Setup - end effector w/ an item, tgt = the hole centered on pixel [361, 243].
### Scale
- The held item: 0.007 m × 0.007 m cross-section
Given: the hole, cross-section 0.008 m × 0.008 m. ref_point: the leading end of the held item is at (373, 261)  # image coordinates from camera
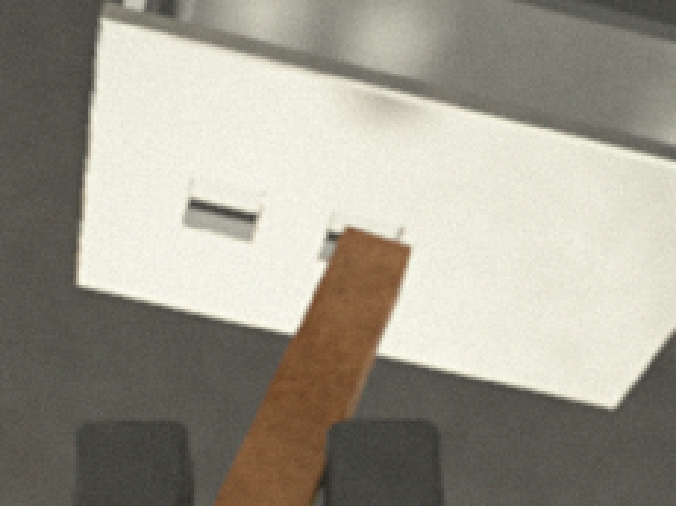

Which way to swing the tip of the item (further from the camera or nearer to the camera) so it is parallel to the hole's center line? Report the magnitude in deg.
Nearer, 6 degrees
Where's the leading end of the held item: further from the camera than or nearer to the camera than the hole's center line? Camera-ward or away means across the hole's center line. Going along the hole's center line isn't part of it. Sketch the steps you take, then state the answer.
Tip at (373, 261), hole at (361, 243)
Gap along the axis ≈ 12.5 mm
Pushed straight in, it lands at (383, 171)
Its miss has a component of 73.9 px nearer to the camera
Scale that way ≈ 6.58 px/mm
Offset = 73.9 / 6.58 = 11.2 mm
So: Nearer
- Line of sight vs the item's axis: 43 degrees
